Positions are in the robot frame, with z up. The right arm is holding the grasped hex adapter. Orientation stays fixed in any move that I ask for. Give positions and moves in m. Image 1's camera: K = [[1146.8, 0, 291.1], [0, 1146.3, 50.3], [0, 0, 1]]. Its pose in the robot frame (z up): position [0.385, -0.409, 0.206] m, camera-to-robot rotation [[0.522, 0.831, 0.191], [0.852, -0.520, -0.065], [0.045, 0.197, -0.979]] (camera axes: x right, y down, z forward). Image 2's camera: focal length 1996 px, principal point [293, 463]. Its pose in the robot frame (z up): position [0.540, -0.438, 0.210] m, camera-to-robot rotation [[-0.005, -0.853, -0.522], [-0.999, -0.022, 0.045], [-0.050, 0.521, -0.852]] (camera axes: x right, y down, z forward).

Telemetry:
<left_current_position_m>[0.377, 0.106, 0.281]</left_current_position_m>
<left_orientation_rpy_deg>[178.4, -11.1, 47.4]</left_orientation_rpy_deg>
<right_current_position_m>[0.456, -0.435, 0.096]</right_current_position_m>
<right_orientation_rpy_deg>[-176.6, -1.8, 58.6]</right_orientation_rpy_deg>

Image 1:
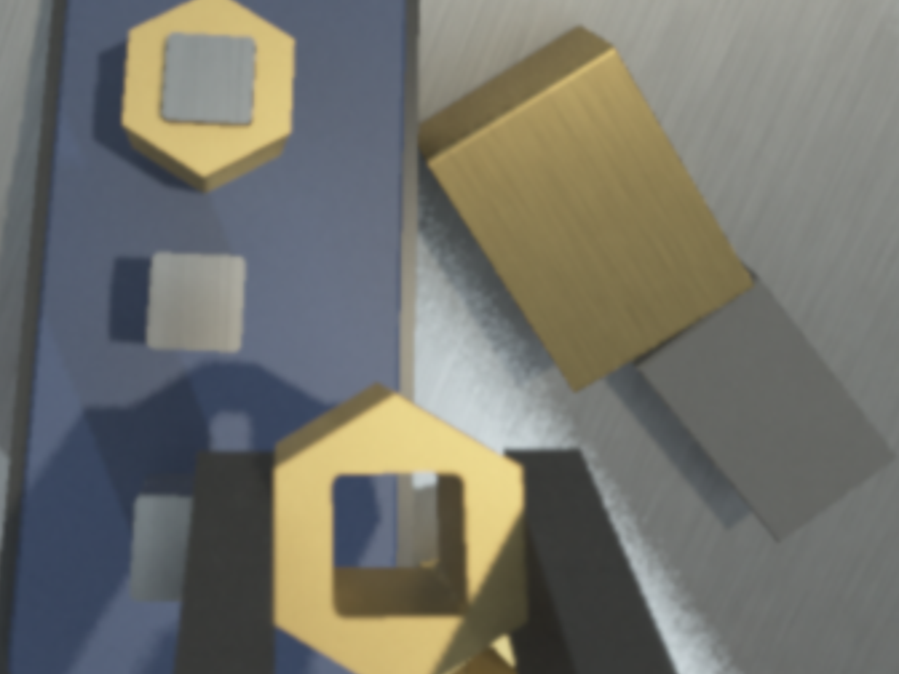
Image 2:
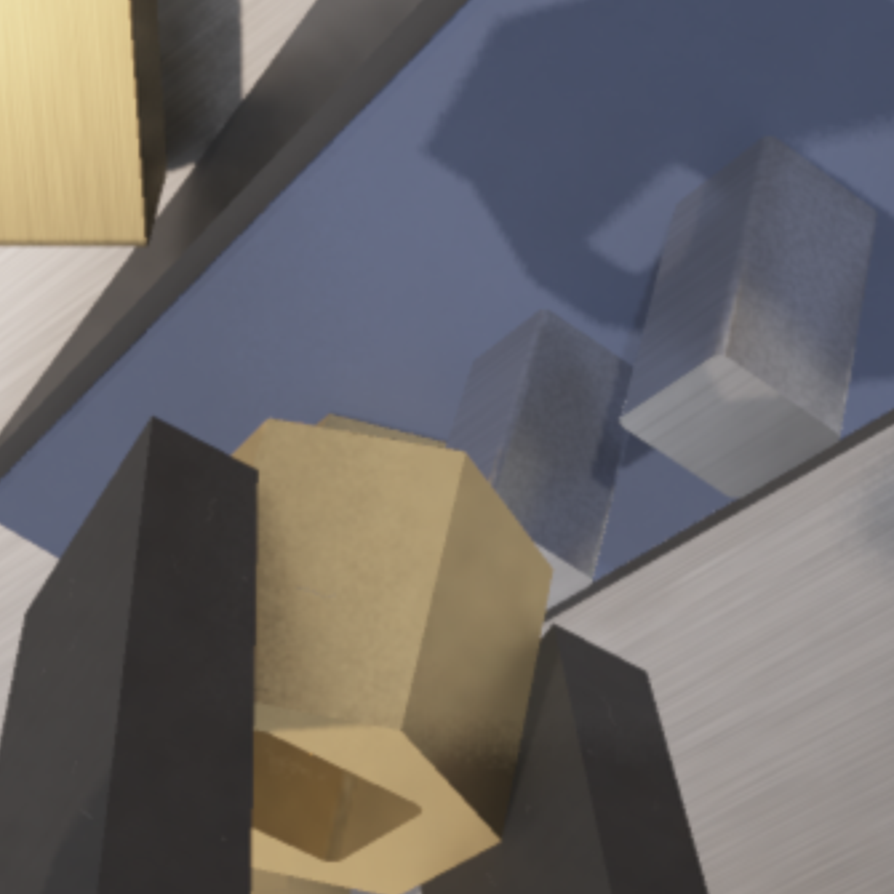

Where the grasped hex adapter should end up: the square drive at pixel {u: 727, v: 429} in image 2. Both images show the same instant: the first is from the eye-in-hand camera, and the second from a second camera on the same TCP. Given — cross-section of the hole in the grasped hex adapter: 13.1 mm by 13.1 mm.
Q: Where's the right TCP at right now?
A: [0.456, -0.435, 0.096]

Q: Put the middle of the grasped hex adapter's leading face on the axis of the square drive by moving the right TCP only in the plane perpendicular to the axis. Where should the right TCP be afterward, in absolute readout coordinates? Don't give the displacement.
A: [0.449, -0.458, 0.100]

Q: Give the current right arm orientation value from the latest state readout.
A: [-176.6, -1.8, 58.6]
